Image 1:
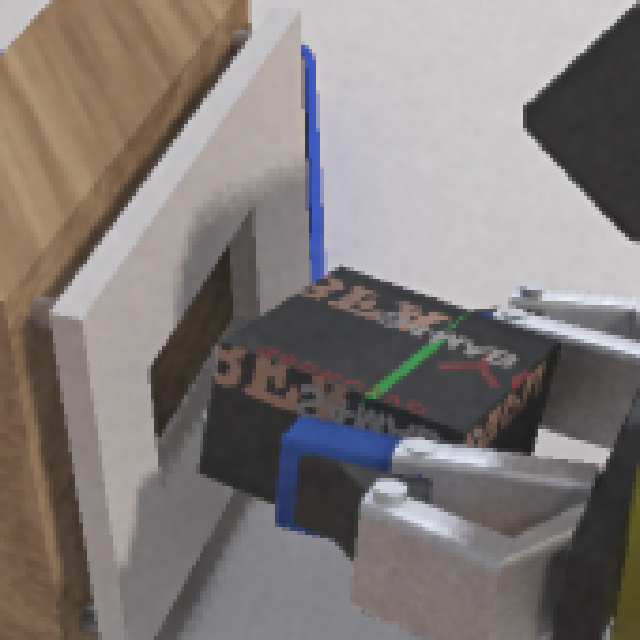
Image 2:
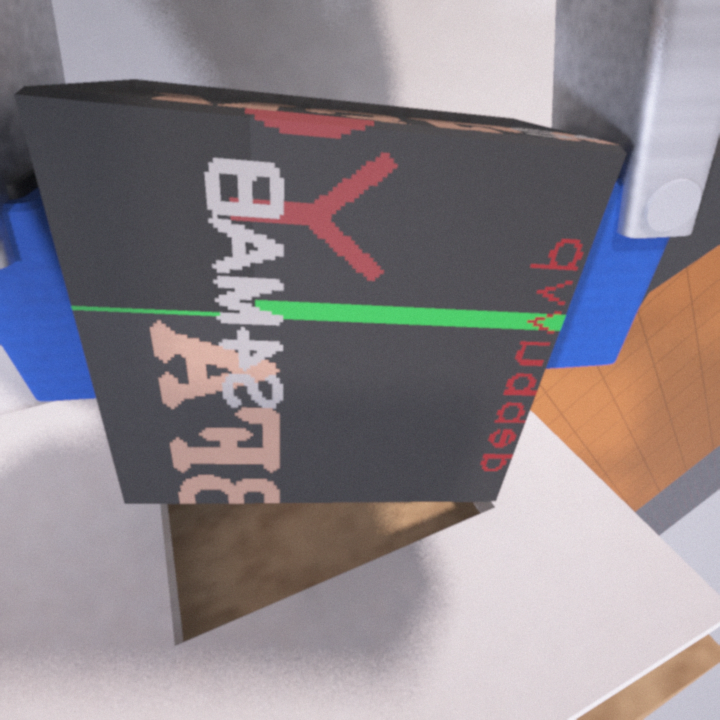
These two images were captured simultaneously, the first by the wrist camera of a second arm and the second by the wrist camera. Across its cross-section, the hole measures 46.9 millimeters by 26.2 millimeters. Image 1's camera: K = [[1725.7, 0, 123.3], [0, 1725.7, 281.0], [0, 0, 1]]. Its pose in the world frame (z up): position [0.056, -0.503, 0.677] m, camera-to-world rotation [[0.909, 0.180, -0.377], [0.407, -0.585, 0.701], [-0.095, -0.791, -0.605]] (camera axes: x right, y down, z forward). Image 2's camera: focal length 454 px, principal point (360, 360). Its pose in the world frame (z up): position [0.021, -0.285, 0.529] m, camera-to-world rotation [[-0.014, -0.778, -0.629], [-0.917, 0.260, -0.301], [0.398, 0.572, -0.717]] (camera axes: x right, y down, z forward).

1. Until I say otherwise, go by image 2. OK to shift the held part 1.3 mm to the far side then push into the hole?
Not yet. That move goes the wrong way. Tilt the held part's tail end 7.2° left and 5.6° to the near side, pivoting on its leading end. Roll it 18.7° counterclockwise, as seen from its tail end. Shift the held part 1.3 mm to the near side. Then guide it straight in.
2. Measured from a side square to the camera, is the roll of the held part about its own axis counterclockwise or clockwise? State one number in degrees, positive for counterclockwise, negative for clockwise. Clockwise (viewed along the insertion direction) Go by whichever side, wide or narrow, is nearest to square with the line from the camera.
3.0
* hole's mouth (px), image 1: (208, 343)
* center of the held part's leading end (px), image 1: (270, 363)
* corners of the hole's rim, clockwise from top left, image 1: (253, 205), (260, 320), (161, 488), (148, 369)
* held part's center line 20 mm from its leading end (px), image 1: (377, 404)
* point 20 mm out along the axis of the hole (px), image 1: (319, 366)
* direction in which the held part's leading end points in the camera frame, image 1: [-0.84, -0.31, 0.44]
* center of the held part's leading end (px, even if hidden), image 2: (318, 438)
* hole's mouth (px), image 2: (321, 493)
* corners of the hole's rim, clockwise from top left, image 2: (157, 480), (412, 398), (495, 507), (174, 646)
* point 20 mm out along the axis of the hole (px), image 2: (310, 402)
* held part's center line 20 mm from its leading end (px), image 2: (326, 313)
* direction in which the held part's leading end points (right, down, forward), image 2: [-0.09, 0.84, 0.53]
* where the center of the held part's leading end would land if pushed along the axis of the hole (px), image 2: (323, 486)
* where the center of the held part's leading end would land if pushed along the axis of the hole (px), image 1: (207, 350)
